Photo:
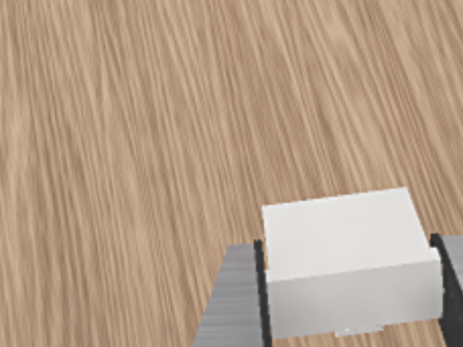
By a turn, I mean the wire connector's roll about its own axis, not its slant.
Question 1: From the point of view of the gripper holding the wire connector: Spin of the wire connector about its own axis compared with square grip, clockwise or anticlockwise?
anticlockwise
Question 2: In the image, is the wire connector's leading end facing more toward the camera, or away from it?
away
